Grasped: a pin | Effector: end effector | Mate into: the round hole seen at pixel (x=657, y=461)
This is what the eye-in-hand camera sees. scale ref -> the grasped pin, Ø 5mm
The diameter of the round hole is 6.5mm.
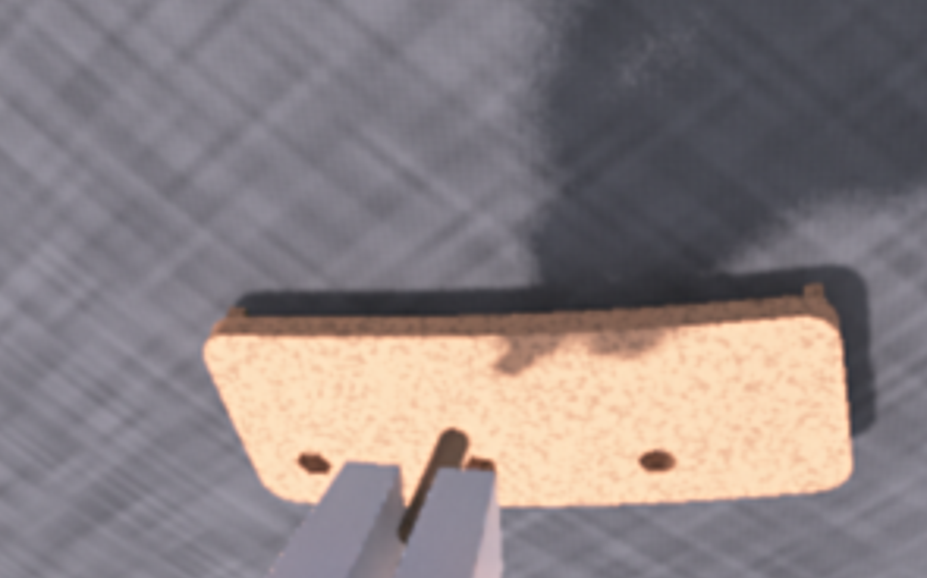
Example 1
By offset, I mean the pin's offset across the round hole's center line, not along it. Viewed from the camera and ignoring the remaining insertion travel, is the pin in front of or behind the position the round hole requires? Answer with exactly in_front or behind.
in_front
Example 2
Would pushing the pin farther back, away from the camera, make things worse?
No
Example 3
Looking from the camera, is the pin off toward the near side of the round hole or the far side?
Near side
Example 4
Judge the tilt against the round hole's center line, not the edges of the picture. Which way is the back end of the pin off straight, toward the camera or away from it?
Toward the camera, by 21.5°.
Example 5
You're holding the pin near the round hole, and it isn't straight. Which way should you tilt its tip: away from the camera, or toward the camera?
toward
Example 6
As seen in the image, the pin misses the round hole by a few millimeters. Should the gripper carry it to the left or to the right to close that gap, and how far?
To the right, 32 mm
